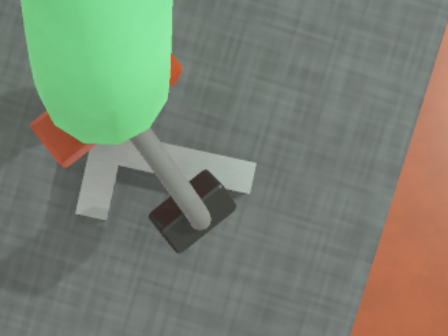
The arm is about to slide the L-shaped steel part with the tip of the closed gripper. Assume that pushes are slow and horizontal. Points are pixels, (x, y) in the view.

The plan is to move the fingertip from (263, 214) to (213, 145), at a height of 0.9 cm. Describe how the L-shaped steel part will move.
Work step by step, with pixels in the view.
In the view, it goes mostly up.
The center of mass is at (152, 168).
The push's line passes right of the center of mass.
Pushing up, right of the center of mass, turns it counterclockwise.
Answer: It slides, and turns counterclockwise by about 20° (seen from above).
